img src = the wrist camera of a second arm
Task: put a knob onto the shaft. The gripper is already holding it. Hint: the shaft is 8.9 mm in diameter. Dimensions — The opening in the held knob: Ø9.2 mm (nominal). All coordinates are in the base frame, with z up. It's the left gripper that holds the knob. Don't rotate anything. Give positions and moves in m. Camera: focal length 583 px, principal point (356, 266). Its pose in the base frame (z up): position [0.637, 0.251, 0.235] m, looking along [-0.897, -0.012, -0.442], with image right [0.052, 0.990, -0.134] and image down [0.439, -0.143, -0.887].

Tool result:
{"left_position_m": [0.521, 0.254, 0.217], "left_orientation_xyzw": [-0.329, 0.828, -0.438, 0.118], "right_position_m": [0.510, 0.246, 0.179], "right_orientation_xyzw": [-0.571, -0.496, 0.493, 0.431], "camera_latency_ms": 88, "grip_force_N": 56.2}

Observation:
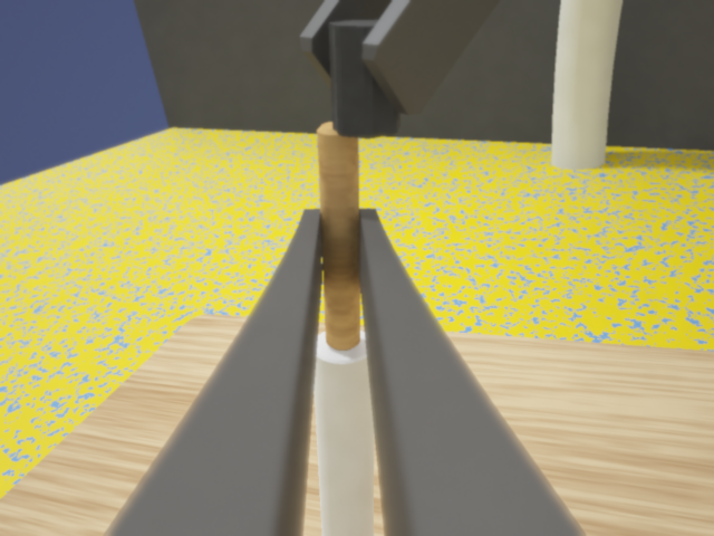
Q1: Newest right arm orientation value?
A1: [-0.571, -0.496, 0.493, 0.431]
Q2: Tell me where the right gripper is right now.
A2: [0.510, 0.246, 0.179]
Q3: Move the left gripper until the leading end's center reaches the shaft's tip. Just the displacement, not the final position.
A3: [-0.006, -0.006, 0.001]
